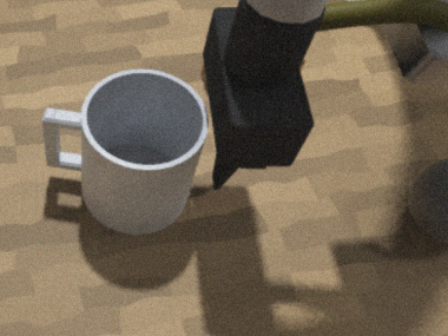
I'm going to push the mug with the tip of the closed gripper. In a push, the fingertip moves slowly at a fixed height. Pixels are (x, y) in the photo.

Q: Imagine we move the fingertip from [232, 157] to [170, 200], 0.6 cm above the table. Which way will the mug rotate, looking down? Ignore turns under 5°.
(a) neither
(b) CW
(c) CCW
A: b
